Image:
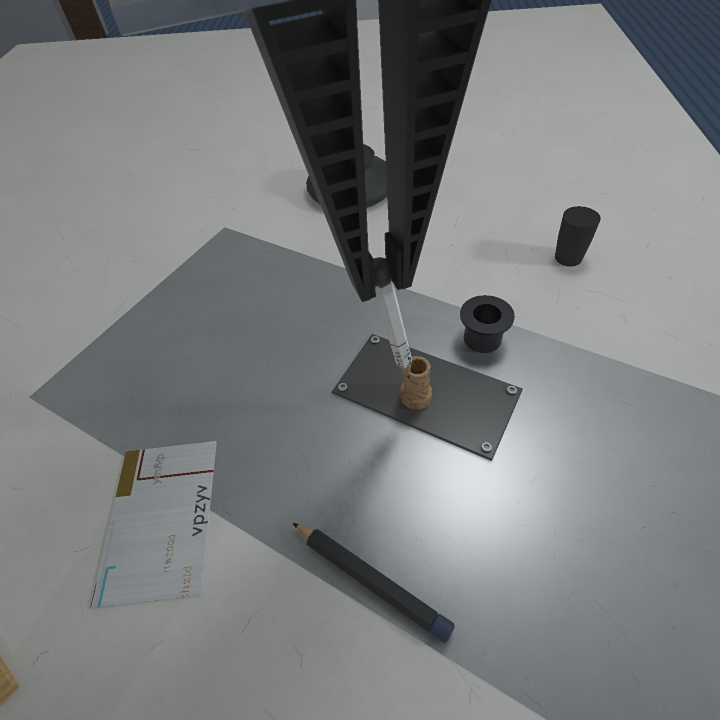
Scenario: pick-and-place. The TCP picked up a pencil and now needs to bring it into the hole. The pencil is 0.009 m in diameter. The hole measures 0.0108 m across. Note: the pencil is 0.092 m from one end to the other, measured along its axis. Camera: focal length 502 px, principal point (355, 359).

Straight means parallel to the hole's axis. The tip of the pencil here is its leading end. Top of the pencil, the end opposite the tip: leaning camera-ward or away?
Camera-ward

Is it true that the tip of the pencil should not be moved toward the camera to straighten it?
No

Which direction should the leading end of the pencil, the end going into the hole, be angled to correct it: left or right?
left

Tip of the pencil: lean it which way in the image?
Left

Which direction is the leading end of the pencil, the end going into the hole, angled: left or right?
right

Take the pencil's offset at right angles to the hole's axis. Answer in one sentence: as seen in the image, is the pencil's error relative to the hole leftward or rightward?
Its error is leftward.

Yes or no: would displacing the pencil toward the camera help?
No
